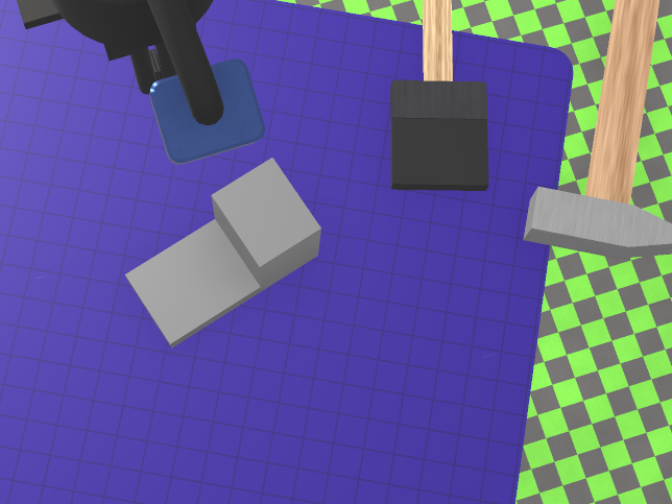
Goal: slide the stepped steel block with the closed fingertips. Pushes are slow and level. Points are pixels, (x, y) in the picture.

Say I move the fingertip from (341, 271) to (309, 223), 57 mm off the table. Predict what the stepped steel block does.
It slides, and turns counterclockwise by about 10° (seen from above).
